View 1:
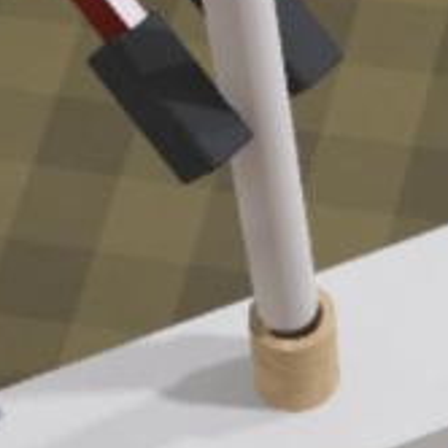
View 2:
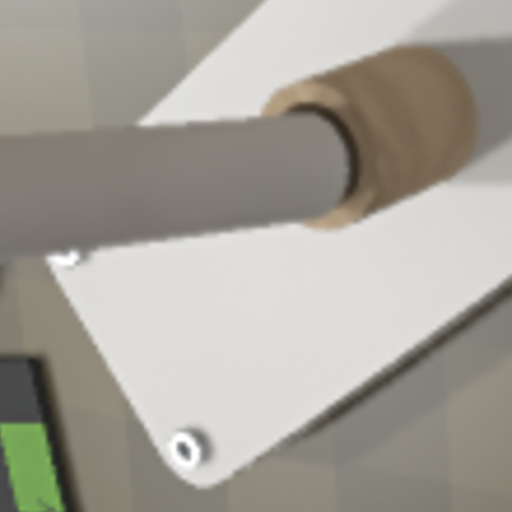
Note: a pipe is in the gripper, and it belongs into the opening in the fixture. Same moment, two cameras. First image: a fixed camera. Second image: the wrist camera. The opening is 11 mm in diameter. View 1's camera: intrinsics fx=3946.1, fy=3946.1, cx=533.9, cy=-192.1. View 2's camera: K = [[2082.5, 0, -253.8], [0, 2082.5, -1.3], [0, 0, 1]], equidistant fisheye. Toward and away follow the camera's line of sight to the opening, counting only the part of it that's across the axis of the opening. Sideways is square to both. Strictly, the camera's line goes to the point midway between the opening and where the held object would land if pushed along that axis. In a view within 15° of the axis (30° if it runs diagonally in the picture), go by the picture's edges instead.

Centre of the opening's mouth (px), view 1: [291, 314]
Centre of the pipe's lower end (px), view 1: [287, 303]
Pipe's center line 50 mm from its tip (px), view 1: [264, 161]
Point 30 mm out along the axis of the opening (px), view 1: [282, 204]
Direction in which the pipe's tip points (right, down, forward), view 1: [0.02, 0.56, 0.83]
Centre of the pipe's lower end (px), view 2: [305, 167]
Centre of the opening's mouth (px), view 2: [314, 156]
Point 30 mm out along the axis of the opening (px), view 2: [107, 239]
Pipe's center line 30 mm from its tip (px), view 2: [86, 190]
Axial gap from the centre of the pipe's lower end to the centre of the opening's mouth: 3 mm
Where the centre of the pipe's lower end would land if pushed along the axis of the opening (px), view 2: [320, 160]
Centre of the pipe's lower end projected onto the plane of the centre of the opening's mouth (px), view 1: [287, 312]
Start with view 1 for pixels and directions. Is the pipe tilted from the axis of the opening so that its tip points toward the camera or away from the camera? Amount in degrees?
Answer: Away, 10 degrees
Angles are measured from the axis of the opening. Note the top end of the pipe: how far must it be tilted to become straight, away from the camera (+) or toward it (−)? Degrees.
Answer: 10°
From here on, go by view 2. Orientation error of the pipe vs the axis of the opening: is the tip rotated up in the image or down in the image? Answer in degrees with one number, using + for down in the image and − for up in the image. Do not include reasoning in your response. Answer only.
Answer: 10
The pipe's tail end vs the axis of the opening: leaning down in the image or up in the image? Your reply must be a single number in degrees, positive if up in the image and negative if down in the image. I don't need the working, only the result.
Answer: 10
